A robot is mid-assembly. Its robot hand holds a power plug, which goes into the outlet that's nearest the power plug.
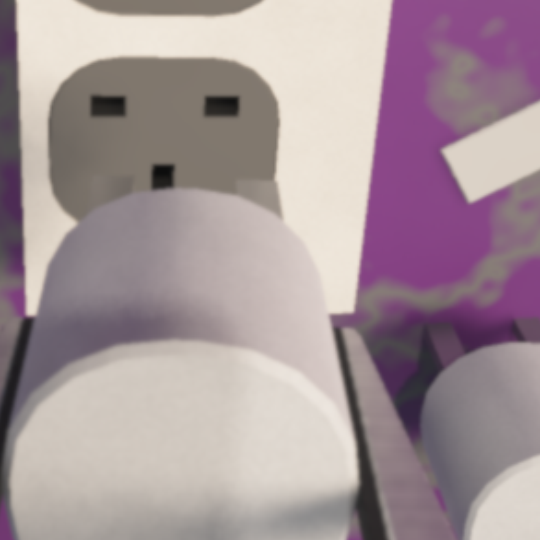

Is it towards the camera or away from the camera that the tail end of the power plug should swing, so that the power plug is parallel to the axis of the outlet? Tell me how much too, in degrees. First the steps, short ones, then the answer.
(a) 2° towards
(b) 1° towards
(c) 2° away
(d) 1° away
If it were straight, the power plug would be seen about 34° from end-on
It's seen about 32° from end-on
Its tail end leans 34 - 32 = 2° towards the camera, so its tip points away from the camera
Final answer: c
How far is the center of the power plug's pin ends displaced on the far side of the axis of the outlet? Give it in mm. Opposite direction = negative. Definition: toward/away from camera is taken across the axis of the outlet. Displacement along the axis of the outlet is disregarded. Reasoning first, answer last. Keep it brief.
Tip at [183, 240], outlet at [163, 149]
Gap along the axis ≈ 40.5 mm
Pushed straight in, it lands at [170, 121]
Its miss has a component of 27.6 px towards the camera
Scale that way ≈ 4.51 px/mm
Offset = 27.6 / 4.51 = 6.1 mm
Final answer: -6.1
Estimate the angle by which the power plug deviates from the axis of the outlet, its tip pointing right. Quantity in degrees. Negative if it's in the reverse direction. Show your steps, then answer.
Tip at [183, 240]
50 mm back along its center line: [179, 484]
If it were straight, that would be at [210, 494]
The difference has a component of 30.1 px left
At about 8.9 px/mm, that's 30.1 / 8.9 = 3.4 mm
Its tail end leans asin(3.4 / 50) = 4° that way, so its tip points right
Final answer: +4
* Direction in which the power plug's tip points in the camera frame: [0.02, -0.36, 0.93]
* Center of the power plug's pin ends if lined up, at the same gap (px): [175, 273]
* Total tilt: 4°
